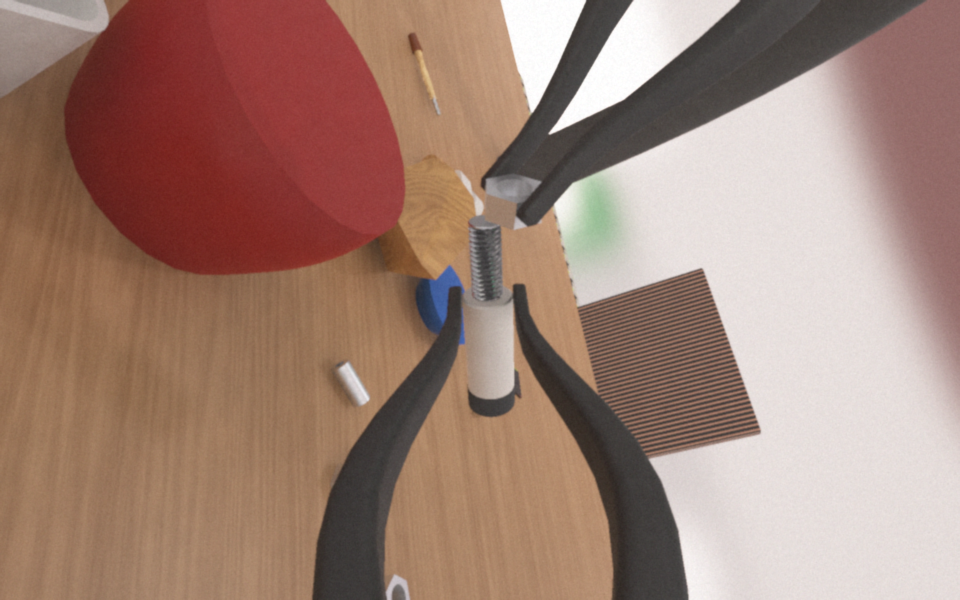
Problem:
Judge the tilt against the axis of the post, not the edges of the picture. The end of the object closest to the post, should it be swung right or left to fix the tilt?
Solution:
It should be swung right.
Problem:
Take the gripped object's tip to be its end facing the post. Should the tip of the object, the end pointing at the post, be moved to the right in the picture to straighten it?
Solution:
Yes
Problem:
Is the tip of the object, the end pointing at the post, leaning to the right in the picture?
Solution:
No
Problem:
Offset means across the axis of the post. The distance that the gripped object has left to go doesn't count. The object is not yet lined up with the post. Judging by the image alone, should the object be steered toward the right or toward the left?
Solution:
Toward the left
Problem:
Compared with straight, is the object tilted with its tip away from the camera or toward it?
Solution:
It's tilted with its tip away from the camera.
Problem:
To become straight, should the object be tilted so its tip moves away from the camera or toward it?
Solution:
It should be tilted so its tip moves toward the camera.
